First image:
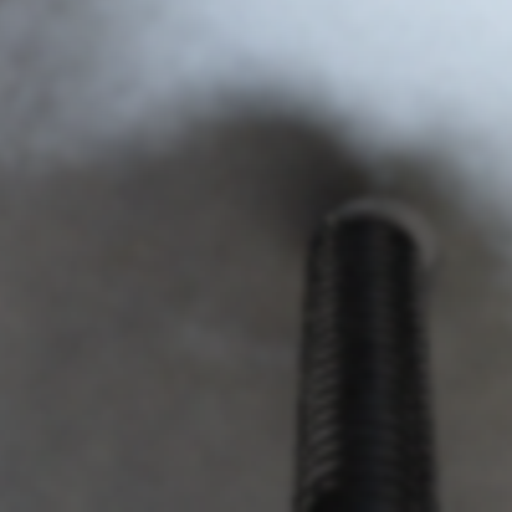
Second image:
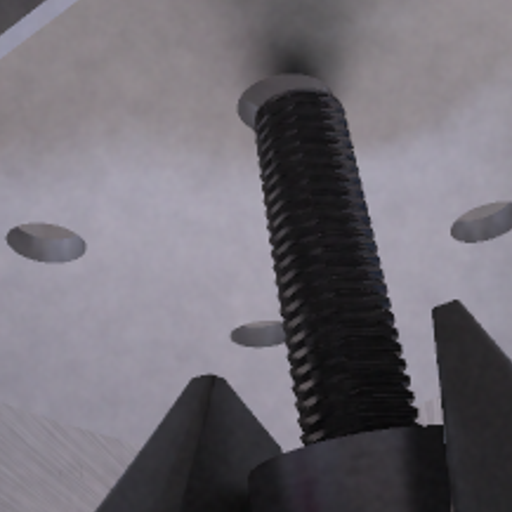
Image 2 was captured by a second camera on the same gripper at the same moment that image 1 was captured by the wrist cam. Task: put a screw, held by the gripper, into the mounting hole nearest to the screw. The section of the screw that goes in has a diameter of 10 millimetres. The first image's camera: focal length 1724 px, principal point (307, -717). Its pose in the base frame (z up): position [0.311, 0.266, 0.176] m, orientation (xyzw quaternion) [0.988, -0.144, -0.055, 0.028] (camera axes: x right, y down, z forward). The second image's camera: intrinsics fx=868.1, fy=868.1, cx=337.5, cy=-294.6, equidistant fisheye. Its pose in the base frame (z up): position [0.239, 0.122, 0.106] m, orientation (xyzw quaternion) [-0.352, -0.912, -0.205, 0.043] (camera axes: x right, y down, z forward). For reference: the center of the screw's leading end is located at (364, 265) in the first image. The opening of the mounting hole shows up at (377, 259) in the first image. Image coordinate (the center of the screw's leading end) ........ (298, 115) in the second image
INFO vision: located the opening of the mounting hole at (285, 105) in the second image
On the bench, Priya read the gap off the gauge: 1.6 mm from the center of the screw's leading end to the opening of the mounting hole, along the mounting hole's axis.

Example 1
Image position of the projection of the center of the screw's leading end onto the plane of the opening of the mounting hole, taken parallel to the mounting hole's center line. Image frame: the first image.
(364, 253)
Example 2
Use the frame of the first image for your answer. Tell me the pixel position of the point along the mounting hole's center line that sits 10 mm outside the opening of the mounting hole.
(380, 340)
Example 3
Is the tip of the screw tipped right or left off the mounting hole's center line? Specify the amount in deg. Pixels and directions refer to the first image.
Right, 1 degree
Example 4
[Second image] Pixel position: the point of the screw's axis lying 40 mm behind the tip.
(369, 468)
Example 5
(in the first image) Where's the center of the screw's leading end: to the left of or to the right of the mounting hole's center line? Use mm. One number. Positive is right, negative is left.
-1
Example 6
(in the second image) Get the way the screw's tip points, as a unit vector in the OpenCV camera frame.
[-0.17, -0.39, 0.91]
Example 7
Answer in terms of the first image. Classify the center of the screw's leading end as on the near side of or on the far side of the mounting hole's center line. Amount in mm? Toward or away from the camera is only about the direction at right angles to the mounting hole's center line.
Near side, 1 mm
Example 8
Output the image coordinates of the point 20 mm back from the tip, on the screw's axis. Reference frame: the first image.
(365, 445)
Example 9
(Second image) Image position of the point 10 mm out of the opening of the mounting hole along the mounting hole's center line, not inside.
(297, 178)
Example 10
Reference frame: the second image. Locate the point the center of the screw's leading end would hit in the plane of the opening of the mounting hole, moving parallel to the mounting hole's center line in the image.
(297, 104)
